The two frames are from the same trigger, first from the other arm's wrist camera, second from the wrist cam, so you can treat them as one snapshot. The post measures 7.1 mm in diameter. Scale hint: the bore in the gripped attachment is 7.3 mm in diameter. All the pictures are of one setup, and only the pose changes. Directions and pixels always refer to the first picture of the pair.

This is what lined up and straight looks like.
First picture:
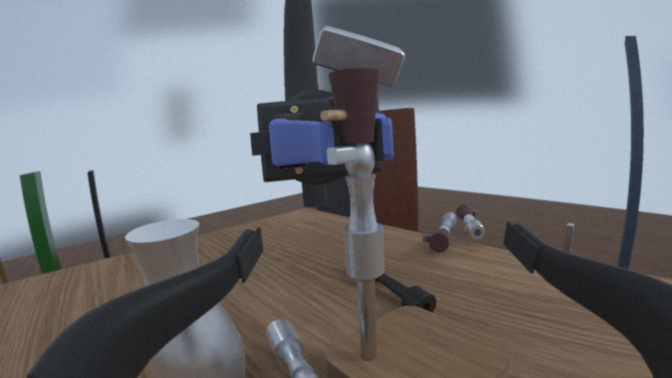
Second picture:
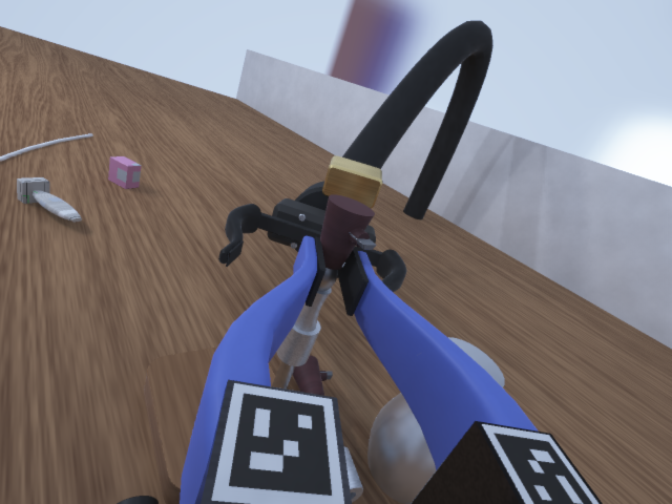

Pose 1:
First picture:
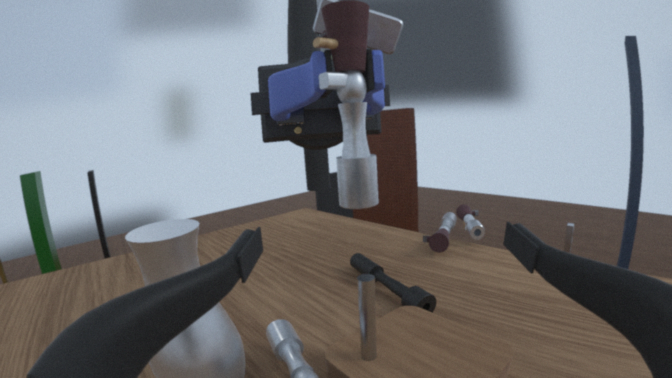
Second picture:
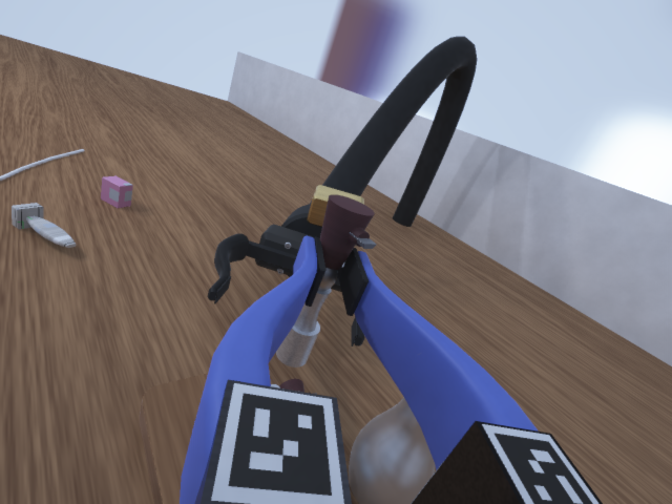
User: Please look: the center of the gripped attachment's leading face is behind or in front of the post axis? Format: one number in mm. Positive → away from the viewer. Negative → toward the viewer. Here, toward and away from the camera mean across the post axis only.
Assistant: 4.7
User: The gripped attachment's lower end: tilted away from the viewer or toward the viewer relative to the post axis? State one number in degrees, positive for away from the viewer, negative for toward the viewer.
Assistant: 1
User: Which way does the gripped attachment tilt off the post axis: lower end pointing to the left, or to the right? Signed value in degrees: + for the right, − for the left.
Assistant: 0
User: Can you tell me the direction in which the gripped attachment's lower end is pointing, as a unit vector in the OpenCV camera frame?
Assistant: [0.07, 0.98, 0.20]

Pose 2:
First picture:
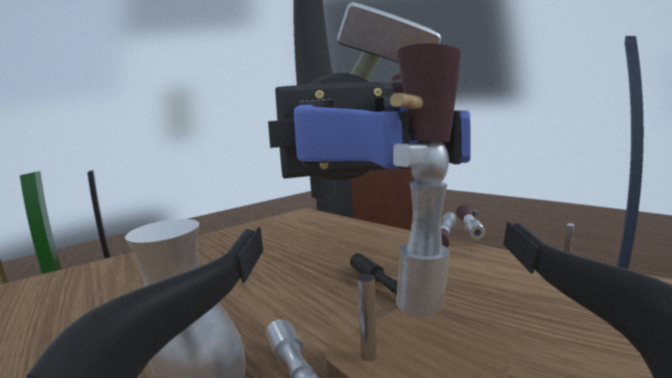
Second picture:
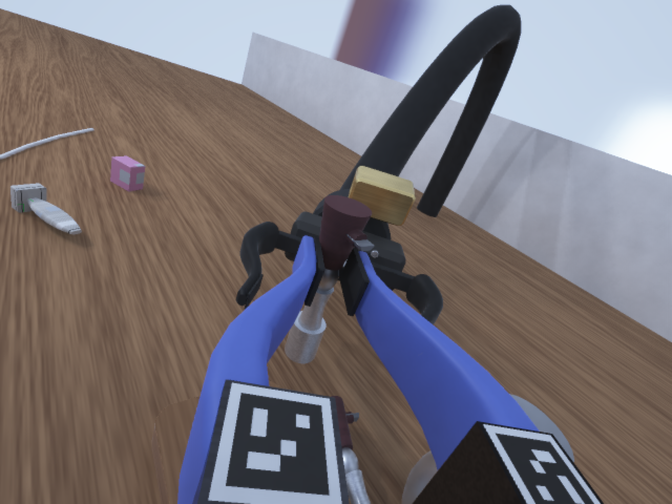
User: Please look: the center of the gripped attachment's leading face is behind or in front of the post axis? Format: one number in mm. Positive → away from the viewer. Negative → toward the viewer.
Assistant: -26.7
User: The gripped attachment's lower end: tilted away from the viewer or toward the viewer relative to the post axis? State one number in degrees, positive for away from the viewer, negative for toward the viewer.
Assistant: -2
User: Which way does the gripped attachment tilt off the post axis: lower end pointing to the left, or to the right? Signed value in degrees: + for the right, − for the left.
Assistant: -4
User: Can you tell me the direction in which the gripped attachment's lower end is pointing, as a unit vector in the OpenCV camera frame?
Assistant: [0.00, 0.99, 0.17]
